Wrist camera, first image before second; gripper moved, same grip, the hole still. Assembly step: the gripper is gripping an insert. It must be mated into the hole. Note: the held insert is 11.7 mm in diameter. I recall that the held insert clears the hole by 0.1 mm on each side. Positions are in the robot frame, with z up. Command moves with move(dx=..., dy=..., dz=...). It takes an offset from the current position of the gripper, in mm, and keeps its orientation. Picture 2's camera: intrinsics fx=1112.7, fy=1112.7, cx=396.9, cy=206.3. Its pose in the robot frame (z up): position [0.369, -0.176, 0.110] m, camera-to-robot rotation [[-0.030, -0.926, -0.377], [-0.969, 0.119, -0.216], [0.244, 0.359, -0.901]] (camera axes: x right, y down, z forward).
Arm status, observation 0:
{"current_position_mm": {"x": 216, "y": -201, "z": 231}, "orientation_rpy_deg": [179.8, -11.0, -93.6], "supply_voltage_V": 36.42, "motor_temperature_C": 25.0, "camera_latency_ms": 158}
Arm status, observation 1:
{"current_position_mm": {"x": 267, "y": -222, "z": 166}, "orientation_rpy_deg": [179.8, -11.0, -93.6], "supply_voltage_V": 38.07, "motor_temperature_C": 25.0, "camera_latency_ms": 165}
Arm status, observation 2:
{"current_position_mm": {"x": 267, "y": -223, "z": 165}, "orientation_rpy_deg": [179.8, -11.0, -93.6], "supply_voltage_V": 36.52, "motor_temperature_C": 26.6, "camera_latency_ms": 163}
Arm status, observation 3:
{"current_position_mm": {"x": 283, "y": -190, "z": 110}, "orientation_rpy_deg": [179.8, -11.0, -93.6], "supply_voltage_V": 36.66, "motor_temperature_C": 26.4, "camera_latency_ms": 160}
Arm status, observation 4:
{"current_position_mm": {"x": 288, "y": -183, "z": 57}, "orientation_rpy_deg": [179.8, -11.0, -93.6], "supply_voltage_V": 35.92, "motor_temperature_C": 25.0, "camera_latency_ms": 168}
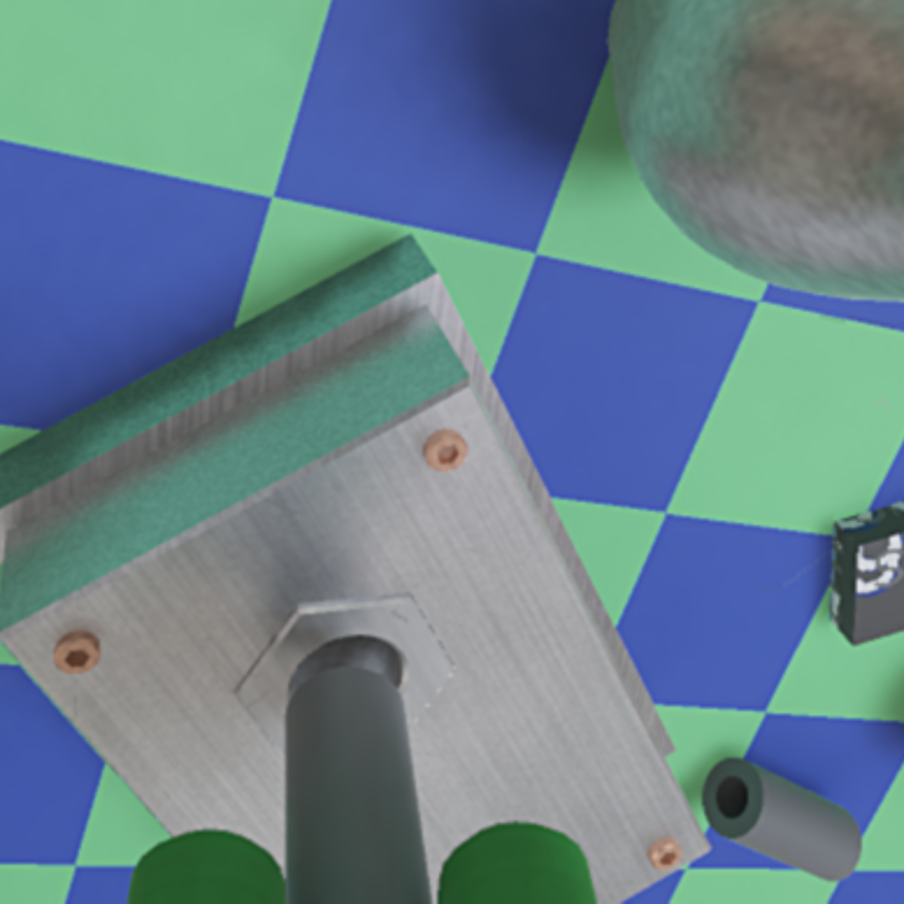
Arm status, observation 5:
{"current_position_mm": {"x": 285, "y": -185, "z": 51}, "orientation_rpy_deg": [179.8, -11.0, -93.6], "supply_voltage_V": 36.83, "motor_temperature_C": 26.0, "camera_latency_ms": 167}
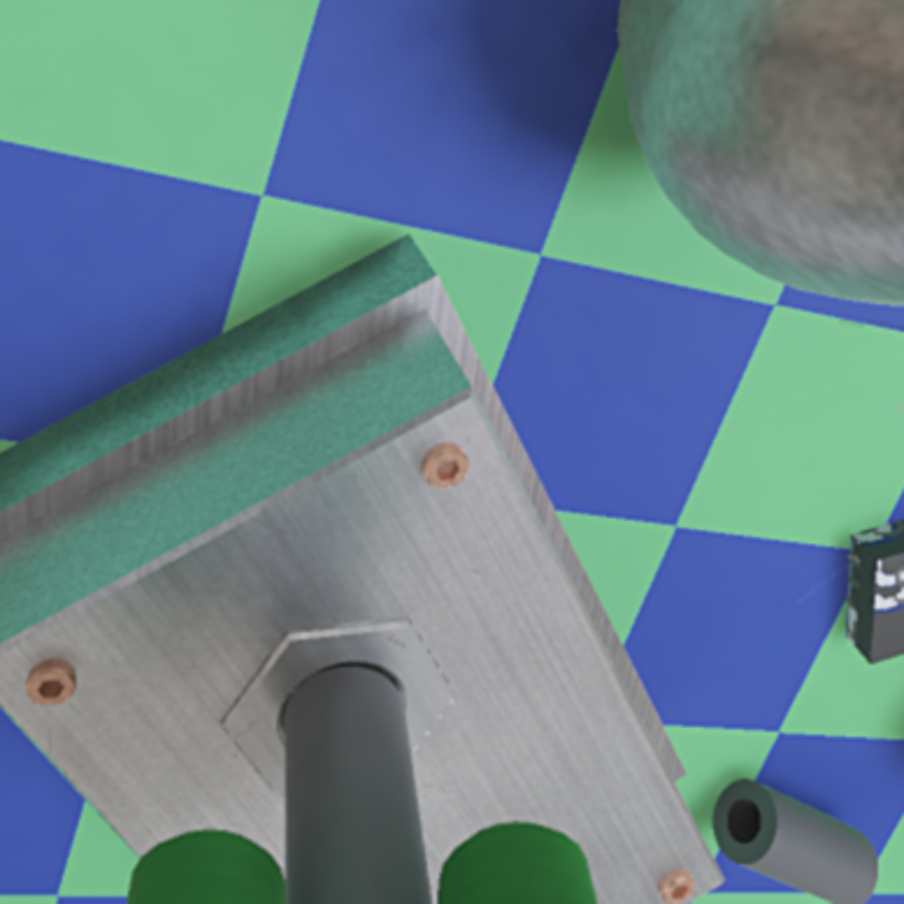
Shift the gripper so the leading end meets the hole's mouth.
move(dx=-1, dy=0, dz=-1)
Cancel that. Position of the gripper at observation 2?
{"x": 267, "y": -223, "z": 165}
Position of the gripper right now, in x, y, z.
{"x": 285, "y": -185, "z": 51}
